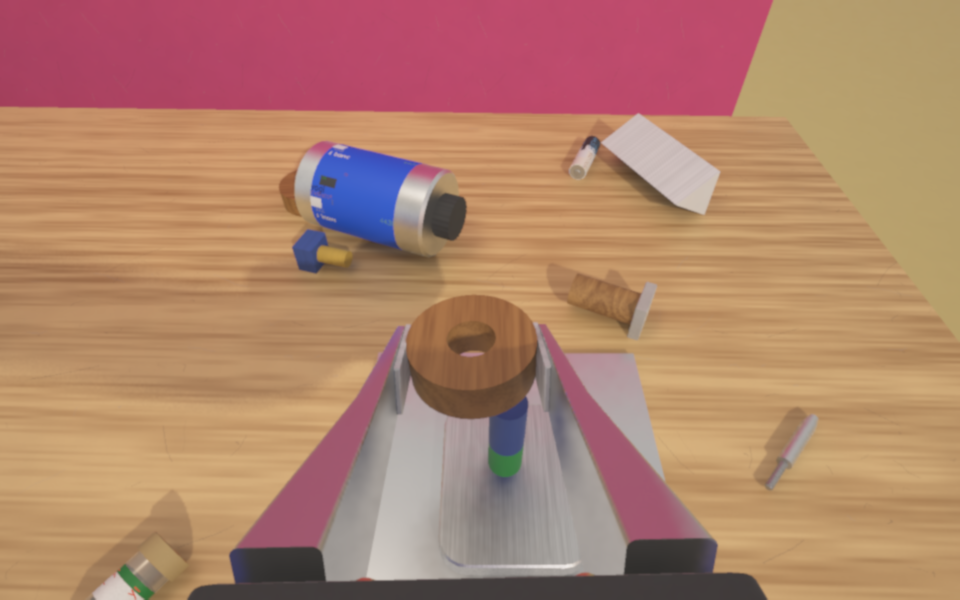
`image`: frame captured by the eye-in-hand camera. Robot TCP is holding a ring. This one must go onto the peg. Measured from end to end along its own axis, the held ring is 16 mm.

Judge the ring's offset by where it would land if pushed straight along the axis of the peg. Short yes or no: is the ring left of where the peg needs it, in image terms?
Yes

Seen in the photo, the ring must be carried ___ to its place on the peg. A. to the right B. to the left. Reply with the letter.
A

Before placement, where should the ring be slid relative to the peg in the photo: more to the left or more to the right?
It should be slid more to the right.

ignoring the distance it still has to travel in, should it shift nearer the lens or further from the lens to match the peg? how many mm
further from the lens, 2.9 mm

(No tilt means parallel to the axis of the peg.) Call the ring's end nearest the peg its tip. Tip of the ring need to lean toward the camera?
No

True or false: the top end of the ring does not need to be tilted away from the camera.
True

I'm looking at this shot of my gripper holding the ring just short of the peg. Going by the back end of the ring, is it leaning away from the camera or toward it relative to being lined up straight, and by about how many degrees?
Away from the camera, 4°

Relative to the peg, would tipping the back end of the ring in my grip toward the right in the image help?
Yes

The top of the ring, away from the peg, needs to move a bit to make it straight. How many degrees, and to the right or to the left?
3° to the right

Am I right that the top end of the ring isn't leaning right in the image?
Yes
